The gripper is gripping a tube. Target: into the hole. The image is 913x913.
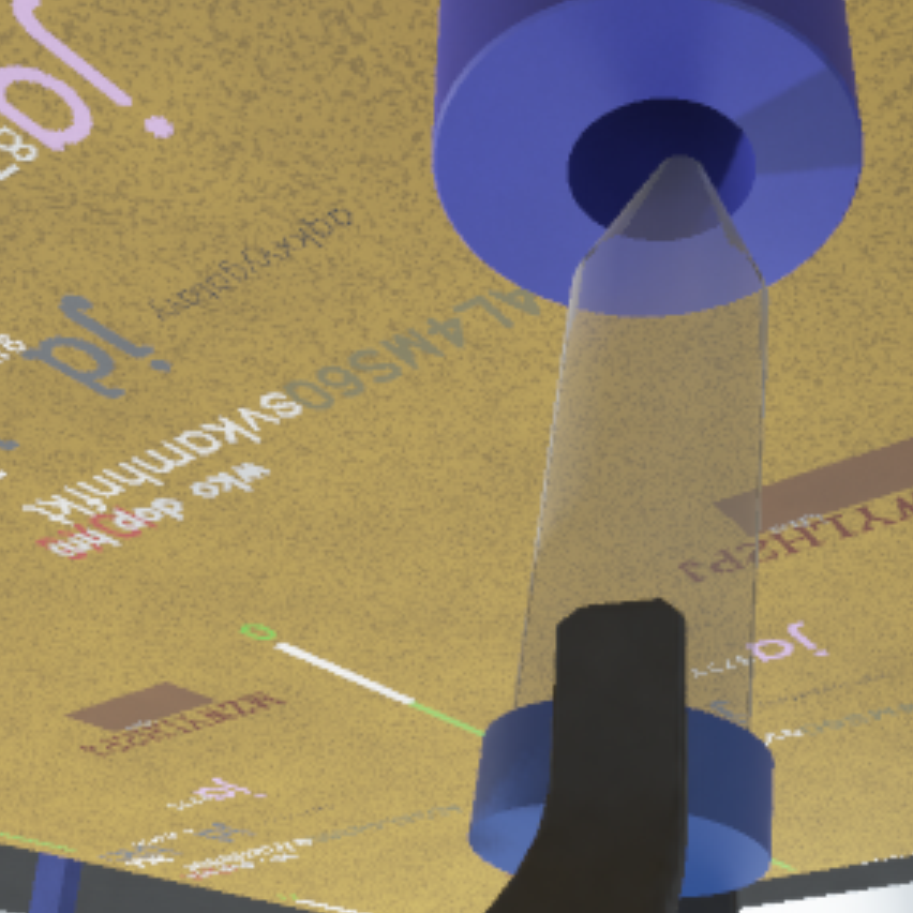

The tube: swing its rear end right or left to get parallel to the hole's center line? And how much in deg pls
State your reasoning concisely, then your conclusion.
Tip at [681, 174]
50 mm back along its center line: [652, 492]
If it were straight, that would be at [699, 507]
The difference has a component of 45.9 px left
At about 8.85 px/mm, that's 45.9 / 8.85 = 5.2 mm
Its rear end leans asin(5.2 / 50) = 6° that way, so its tip points right
Final answer: 6° right
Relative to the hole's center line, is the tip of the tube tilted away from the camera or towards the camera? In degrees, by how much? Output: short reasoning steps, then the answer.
If it were straight, the tube would be seen about 45° from end-on
It's seen about 42° from end-on
Its rear end leans 45 - 42 = 3° towards the camera, so its tip points away from the camera
Final answer: 3° away
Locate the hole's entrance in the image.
[661, 174]
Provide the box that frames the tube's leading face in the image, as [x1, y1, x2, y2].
[658, 155, 704, 192]
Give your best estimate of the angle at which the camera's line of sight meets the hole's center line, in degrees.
45
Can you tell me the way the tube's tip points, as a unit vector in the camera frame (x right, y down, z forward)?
[0.07, -0.89, 0.46]
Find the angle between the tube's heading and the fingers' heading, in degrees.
4
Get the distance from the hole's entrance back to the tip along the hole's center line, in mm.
1.1
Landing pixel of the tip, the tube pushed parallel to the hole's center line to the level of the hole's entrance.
[681, 167]
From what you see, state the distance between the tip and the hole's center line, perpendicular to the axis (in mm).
2.8
